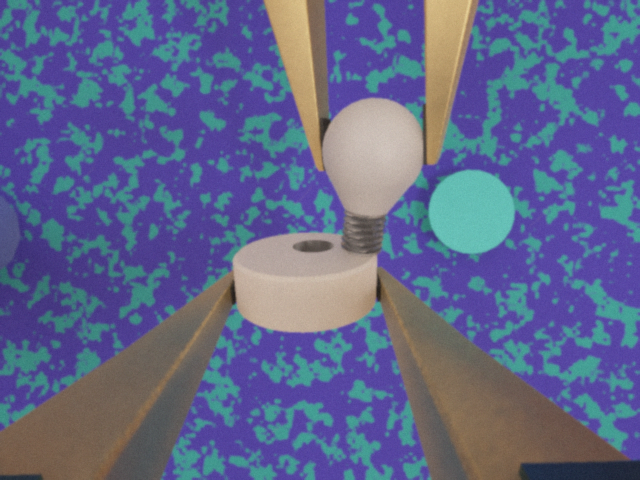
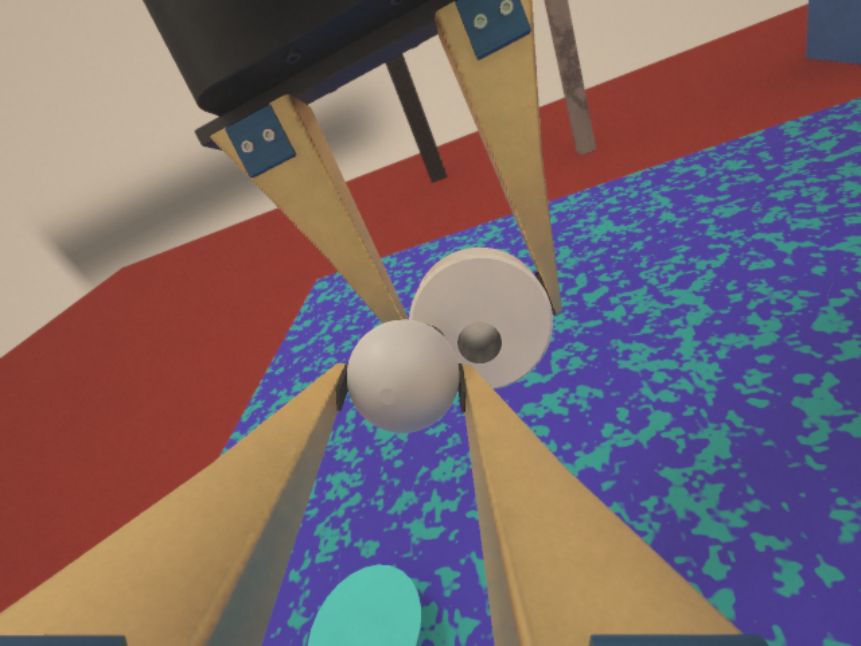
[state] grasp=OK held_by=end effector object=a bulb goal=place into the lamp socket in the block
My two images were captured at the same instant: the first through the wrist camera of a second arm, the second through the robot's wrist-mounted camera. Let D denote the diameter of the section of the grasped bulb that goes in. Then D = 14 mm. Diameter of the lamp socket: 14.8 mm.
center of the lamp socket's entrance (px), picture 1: (313, 245)
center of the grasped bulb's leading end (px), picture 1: (360, 248)
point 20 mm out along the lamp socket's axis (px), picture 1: (311, 189)
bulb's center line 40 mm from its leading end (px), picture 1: (376, 122)
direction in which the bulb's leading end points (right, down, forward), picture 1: [-0.07, 0.93, 0.37]
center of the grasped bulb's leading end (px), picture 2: (427, 343)
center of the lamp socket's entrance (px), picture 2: (479, 343)
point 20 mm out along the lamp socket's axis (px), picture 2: (481, 365)
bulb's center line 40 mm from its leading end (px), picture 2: (395, 386)
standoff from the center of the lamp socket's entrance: 0.001 m
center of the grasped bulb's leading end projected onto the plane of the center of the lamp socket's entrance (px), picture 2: (427, 342)
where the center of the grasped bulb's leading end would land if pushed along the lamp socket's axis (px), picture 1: (360, 251)
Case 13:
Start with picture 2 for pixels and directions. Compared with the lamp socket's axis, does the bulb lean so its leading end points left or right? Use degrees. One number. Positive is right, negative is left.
+7.4
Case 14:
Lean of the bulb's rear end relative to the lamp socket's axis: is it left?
yes
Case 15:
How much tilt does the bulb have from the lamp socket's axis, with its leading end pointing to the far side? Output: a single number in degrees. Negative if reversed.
+3.3
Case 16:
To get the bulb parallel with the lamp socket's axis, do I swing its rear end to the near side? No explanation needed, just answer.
no
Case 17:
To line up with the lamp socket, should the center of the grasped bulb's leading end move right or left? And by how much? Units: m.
right, 0.017 m
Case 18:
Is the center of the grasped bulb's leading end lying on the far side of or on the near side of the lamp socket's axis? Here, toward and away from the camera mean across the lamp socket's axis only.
far side
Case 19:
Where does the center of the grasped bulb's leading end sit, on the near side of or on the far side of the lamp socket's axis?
far side
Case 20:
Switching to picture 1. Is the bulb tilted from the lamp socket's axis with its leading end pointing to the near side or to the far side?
far side
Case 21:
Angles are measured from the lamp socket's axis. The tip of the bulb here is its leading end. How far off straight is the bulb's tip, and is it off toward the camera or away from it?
6.2°, away from the camera
